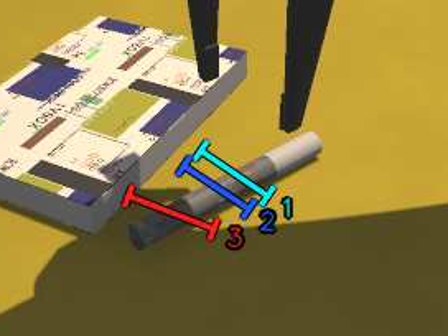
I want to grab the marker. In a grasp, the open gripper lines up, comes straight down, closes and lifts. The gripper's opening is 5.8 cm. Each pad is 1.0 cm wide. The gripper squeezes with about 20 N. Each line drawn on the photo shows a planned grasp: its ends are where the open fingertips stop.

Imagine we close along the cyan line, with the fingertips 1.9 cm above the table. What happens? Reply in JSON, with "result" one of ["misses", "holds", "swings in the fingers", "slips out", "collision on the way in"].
{"result": "misses"}
